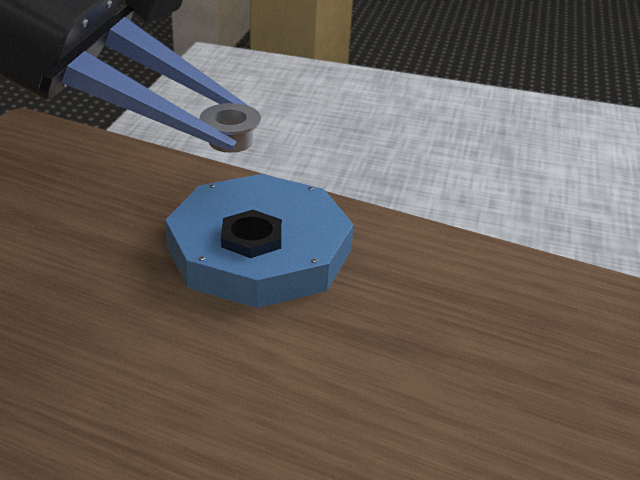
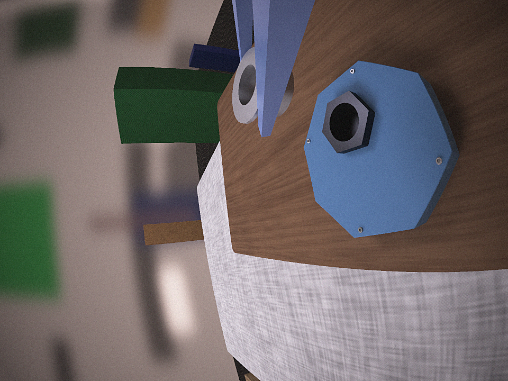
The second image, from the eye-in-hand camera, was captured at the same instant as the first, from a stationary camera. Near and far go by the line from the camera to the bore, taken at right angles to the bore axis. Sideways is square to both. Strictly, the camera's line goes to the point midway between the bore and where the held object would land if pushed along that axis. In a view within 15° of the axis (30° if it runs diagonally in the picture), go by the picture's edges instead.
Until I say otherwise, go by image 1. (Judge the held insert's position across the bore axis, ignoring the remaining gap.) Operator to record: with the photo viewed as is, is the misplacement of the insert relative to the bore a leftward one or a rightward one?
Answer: Leftward
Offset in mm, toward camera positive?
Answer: -4.5 mm
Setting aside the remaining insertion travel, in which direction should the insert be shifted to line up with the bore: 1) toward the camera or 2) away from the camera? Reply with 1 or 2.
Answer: 1
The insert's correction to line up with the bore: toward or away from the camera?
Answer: Toward
